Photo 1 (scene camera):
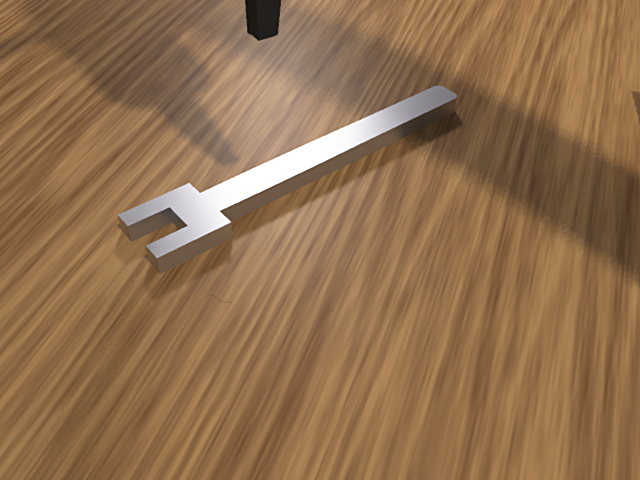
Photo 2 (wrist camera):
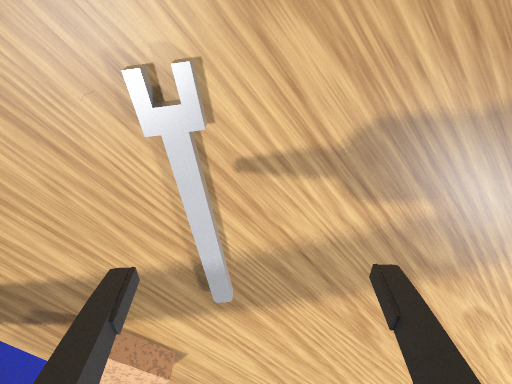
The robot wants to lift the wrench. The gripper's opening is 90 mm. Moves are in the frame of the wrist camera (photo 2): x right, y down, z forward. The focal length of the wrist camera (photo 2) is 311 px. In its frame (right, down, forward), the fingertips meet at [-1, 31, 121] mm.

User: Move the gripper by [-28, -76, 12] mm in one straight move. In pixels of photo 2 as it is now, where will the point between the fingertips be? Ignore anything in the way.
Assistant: [188, 86]

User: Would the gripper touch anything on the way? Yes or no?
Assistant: No

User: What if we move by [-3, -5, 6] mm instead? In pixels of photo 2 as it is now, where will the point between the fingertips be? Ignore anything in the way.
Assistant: [248, 256]

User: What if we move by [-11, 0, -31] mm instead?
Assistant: [215, 298]
